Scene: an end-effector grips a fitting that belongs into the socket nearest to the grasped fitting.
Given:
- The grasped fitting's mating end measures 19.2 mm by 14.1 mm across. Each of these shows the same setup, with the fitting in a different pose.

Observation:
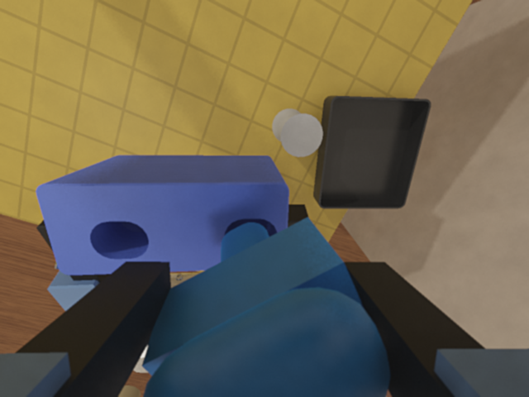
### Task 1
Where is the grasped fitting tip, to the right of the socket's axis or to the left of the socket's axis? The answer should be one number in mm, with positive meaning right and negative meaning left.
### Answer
-3
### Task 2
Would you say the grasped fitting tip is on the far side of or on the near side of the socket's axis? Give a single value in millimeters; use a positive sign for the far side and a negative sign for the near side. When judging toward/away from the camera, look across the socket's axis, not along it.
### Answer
0
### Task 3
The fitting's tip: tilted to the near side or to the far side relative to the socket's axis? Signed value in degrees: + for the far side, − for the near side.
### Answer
-0.1
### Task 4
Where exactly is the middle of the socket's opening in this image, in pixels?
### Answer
(251, 237)
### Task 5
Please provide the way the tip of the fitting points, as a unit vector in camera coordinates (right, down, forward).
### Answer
[-0.16, -0.33, 0.93]

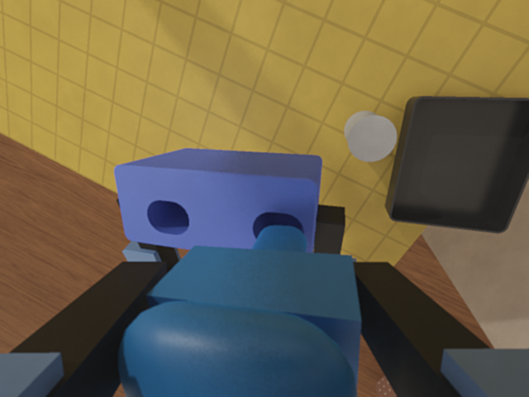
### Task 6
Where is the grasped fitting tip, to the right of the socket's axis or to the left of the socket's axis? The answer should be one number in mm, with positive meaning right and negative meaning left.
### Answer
3
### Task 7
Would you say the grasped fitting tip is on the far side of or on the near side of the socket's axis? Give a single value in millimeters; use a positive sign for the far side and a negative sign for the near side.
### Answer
0
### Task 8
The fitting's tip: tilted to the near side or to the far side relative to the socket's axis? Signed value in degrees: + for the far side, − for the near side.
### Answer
-1.1
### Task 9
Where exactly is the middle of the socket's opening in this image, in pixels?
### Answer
(277, 231)
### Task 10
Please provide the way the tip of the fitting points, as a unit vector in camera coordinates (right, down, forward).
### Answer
[0.24, -0.33, 0.91]

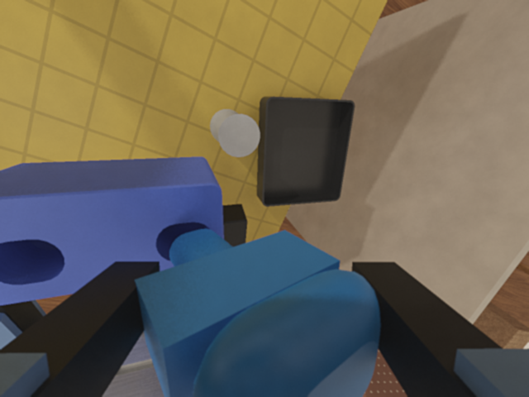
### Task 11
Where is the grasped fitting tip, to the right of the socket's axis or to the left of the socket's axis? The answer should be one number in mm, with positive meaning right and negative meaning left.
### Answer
3
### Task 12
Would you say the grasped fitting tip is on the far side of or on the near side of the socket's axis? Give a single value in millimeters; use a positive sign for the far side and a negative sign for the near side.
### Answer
0
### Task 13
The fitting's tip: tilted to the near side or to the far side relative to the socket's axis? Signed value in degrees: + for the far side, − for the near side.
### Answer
0.9
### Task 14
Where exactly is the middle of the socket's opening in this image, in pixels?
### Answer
(185, 242)
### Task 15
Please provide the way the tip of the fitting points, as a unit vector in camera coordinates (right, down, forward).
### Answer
[-0.59, -0.27, 0.76]

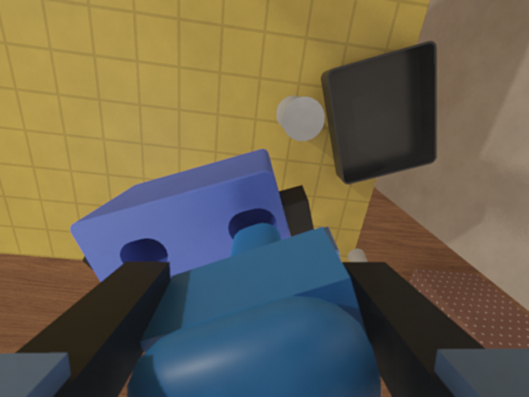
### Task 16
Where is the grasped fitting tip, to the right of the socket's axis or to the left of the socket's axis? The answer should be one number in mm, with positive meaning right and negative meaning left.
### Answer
2
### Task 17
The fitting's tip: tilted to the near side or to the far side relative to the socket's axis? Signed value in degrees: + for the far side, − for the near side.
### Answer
0.0
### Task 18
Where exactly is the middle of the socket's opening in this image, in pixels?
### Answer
(252, 227)
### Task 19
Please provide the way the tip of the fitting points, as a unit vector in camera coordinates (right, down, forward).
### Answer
[-0.02, -0.34, 0.94]

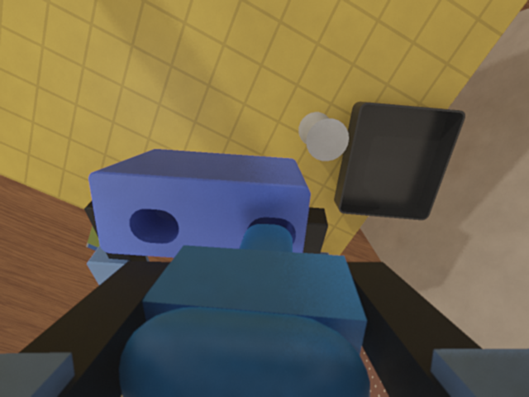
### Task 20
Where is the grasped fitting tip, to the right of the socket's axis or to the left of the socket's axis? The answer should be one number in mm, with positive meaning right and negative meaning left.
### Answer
-1
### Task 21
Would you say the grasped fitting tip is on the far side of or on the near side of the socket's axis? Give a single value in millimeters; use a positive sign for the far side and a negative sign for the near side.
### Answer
-3
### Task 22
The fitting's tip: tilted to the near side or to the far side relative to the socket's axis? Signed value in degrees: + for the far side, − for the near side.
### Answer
-0.6
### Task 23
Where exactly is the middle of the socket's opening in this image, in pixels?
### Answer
(271, 234)
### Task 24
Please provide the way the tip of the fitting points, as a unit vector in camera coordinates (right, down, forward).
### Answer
[0.10, -0.35, 0.93]

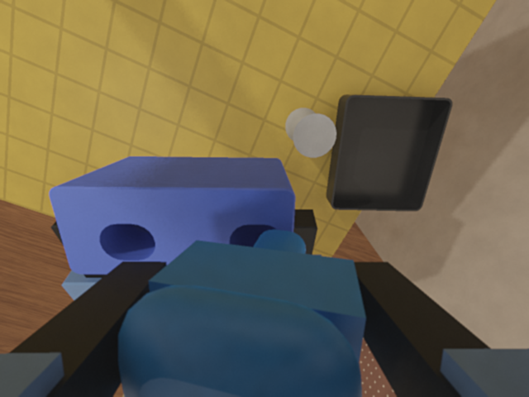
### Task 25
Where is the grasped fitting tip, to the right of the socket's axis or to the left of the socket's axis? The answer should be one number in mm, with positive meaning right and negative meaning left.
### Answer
10
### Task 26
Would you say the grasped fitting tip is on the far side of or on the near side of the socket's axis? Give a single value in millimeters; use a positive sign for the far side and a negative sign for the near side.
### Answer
1
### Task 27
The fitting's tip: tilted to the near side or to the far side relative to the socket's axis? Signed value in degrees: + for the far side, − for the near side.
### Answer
6.5
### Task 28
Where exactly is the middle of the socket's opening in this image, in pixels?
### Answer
(256, 242)
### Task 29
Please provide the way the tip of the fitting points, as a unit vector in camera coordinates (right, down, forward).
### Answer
[0.22, -0.25, 0.94]

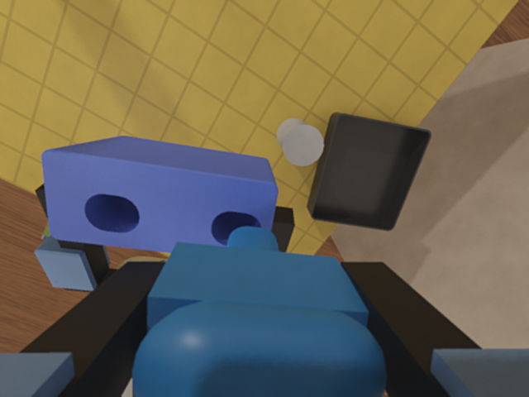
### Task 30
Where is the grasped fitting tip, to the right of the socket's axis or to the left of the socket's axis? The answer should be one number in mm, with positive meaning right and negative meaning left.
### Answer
7
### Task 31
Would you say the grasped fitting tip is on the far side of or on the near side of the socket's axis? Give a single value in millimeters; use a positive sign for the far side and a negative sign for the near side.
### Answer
0
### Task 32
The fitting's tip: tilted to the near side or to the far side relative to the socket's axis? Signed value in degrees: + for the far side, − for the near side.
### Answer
1.3
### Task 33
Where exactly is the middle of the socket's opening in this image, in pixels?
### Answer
(236, 230)
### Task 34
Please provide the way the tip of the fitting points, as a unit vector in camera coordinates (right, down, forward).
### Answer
[-0.08, -0.30, 0.95]

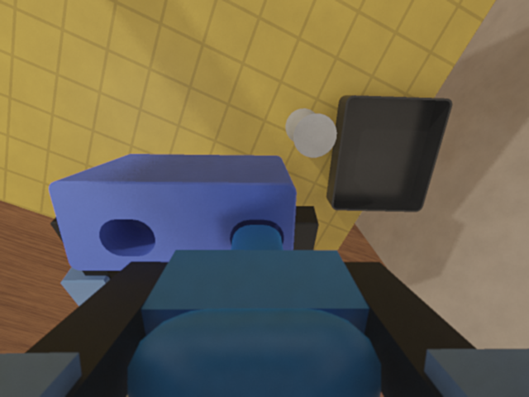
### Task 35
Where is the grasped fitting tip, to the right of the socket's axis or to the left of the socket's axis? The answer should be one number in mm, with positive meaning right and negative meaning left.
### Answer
0
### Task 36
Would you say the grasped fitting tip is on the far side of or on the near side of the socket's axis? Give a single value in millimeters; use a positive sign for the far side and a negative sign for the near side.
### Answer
0
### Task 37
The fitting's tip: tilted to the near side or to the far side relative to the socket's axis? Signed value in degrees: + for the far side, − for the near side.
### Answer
0.0
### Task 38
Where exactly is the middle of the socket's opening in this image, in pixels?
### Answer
(257, 238)
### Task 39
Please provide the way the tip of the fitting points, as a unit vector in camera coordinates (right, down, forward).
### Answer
[-0.02, -0.34, 0.94]
